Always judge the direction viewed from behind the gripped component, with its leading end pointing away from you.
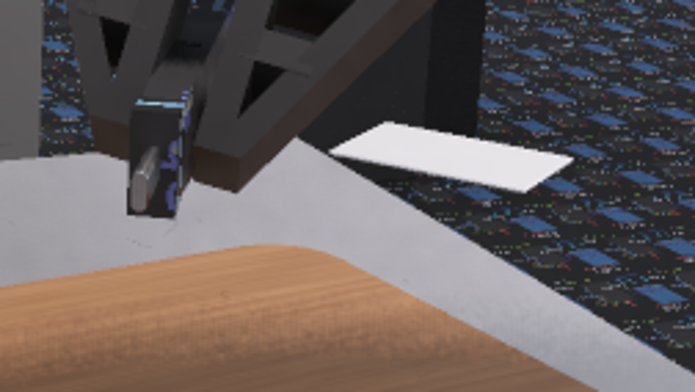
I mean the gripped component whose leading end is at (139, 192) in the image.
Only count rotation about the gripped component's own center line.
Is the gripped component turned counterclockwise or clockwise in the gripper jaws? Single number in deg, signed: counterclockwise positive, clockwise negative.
-12
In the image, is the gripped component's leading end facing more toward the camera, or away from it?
toward
